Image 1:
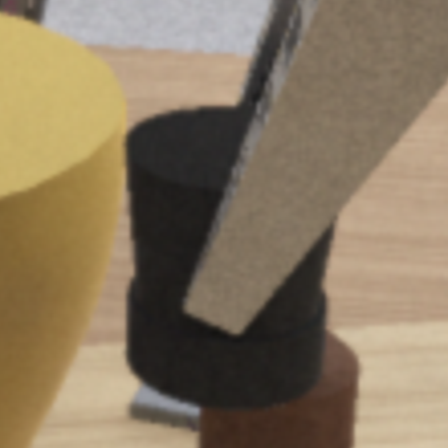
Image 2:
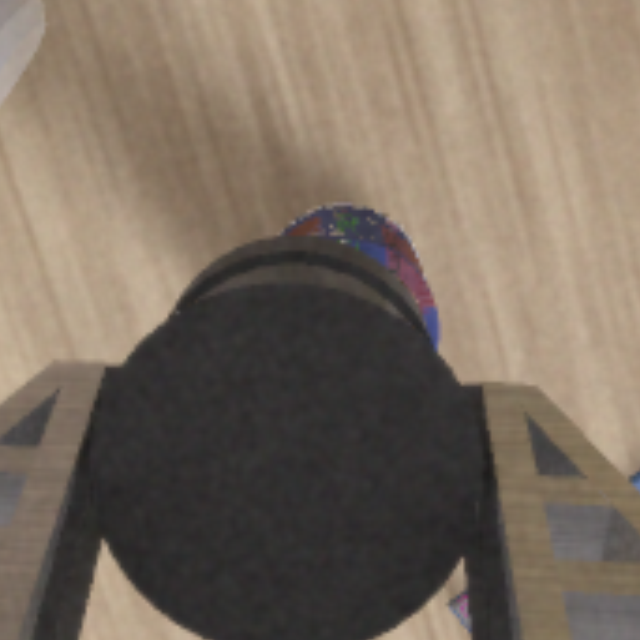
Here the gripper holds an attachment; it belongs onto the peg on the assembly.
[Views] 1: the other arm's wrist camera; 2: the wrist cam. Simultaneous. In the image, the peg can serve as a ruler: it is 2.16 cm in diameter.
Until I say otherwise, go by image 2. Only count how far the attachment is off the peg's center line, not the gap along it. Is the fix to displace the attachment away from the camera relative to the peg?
Yes
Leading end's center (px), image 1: [223, 360]
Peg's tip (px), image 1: [281, 347]
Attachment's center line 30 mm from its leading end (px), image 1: [235, 156]
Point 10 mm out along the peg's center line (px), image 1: [286, 281]
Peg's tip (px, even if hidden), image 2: [349, 449]
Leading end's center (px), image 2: [296, 371]
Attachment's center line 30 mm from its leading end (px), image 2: [285, 470]
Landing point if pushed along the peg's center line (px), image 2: [296, 371]
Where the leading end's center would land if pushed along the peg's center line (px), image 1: [223, 361]
